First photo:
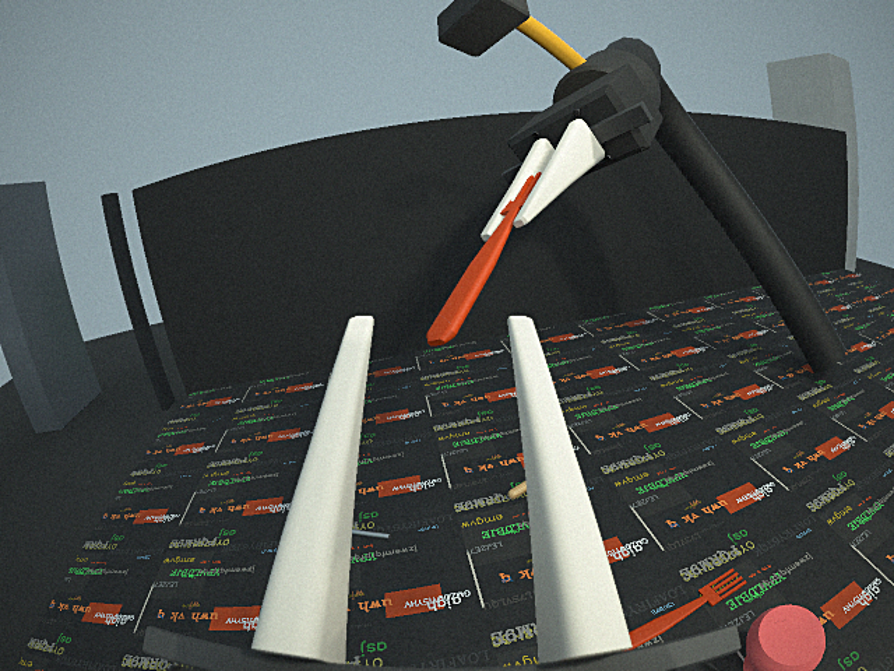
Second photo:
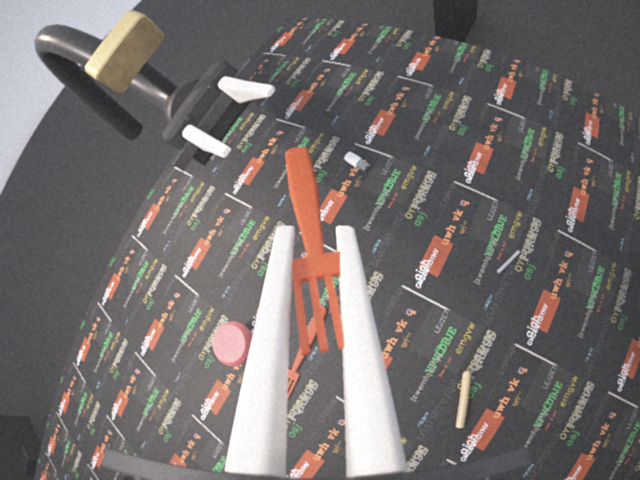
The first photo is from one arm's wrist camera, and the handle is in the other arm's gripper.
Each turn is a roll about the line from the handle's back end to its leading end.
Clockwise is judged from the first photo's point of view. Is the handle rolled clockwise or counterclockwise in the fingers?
clockwise
